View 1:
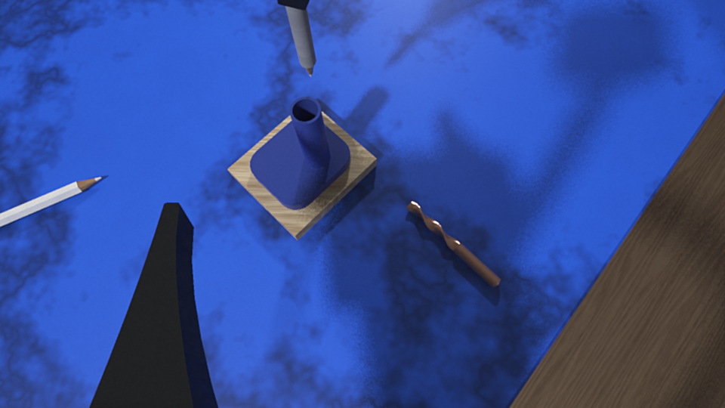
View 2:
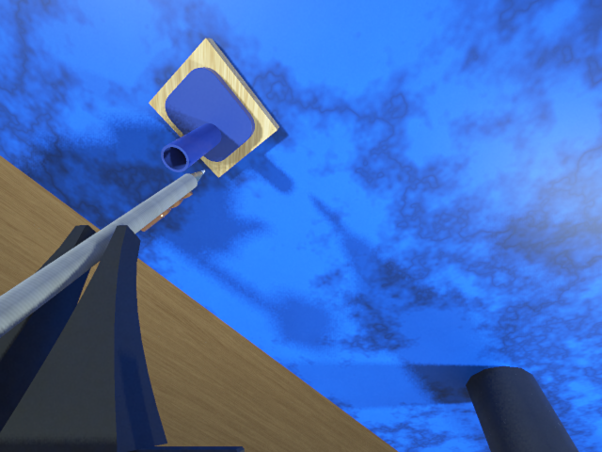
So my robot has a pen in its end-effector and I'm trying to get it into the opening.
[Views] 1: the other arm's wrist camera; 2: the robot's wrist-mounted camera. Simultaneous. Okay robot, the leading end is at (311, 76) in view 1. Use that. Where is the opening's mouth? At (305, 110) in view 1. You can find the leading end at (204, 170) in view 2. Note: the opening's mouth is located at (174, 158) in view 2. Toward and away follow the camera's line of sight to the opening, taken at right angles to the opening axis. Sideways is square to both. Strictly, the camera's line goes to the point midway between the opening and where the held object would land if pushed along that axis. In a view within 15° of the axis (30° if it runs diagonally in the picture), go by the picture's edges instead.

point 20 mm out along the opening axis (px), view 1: (297, 83)
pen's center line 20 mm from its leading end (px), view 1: (305, 51)
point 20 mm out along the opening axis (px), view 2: (152, 173)
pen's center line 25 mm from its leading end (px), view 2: (174, 192)
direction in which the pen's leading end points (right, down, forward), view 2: [0.22, -0.52, 0.82]
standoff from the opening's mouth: 2.8 mm
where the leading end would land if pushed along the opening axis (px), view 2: (206, 168)
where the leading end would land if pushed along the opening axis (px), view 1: (312, 79)

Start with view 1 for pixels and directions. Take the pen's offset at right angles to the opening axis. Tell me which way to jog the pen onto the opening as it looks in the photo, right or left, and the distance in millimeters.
Left, 6.2 millimeters

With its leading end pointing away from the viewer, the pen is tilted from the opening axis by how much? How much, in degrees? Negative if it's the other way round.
7

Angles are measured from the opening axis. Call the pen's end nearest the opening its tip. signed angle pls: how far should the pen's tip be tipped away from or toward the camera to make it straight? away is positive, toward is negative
-7°

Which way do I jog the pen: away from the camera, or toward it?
toward
